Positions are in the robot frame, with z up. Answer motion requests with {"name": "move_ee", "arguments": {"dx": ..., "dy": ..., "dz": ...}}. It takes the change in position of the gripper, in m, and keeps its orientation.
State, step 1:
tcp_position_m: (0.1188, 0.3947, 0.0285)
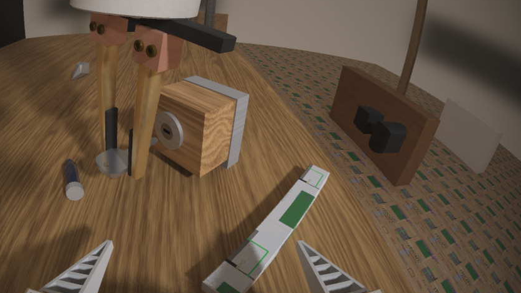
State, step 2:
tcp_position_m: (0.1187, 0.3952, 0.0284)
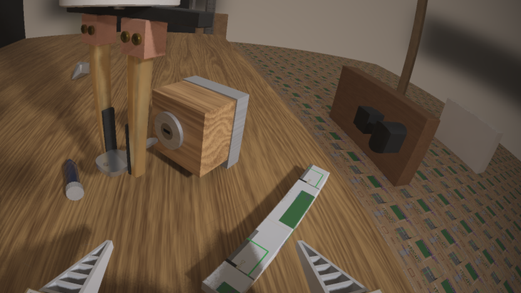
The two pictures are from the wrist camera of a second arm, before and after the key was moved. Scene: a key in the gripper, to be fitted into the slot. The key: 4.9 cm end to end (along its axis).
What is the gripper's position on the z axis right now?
0.0284 m
